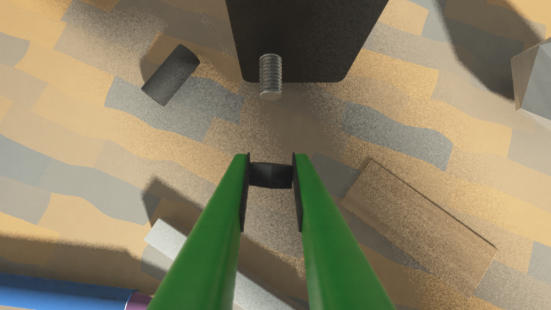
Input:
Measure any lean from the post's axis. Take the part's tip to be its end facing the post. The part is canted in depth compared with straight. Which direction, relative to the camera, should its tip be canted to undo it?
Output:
Away from the camera
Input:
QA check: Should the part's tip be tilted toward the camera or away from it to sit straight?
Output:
The tip should be tilted 11° away from the camera.
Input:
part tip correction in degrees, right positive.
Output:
-5
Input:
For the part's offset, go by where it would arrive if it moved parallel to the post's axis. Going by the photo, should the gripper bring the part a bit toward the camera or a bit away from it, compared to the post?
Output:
A bit away from the camera, 5.3 mm.
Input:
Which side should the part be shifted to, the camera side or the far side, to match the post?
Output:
The far side, 5.3 mm.
